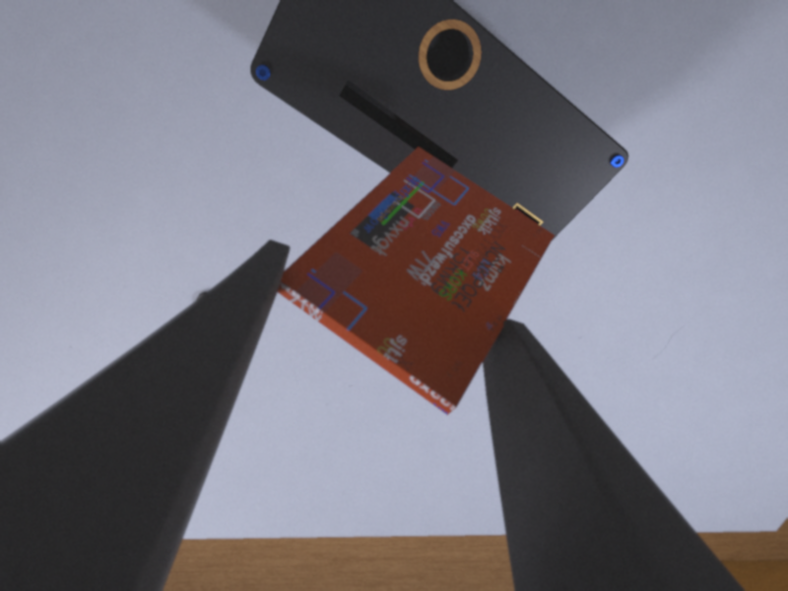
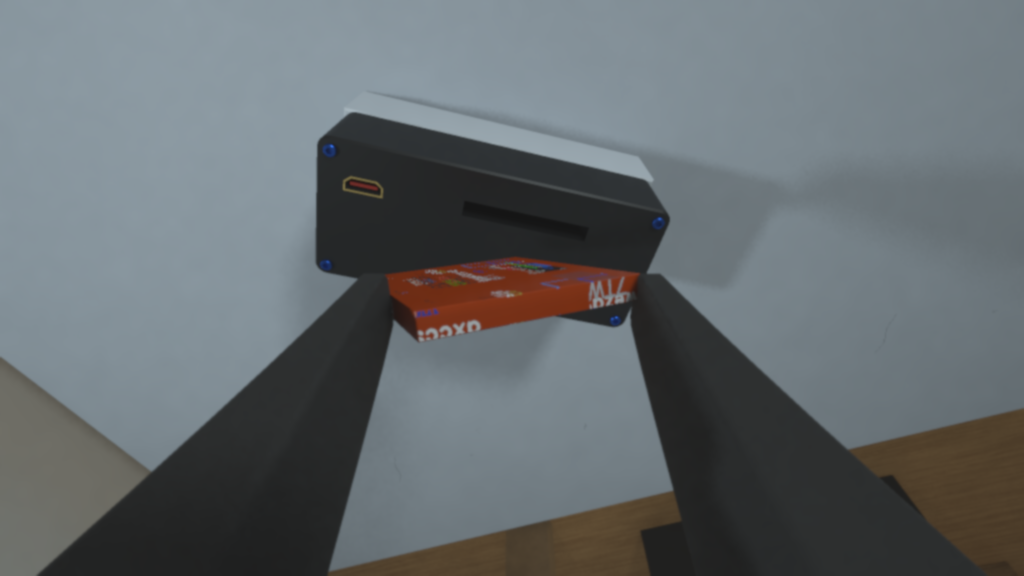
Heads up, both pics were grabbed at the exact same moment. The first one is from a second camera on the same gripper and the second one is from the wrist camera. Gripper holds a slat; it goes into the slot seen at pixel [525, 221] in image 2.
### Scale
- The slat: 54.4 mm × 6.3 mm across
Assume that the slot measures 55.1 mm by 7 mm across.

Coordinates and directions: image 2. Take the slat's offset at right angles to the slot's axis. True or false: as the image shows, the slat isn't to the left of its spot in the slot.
False
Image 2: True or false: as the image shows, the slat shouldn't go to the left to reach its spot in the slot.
True
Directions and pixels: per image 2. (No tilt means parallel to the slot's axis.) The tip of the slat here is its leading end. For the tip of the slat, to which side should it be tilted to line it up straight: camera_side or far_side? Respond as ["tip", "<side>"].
["tip", "camera_side"]
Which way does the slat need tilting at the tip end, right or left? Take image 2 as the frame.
Right
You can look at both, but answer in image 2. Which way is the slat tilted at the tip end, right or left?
Left
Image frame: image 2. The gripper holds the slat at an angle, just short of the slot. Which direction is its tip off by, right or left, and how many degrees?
Left, 21 degrees
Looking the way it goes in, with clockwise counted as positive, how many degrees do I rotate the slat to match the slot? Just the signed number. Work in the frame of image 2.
+13
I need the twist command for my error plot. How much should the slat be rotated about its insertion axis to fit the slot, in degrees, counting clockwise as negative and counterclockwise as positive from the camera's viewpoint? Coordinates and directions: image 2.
-13°
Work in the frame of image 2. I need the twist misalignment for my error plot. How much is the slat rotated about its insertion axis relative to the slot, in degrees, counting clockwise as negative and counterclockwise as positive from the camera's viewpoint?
13°
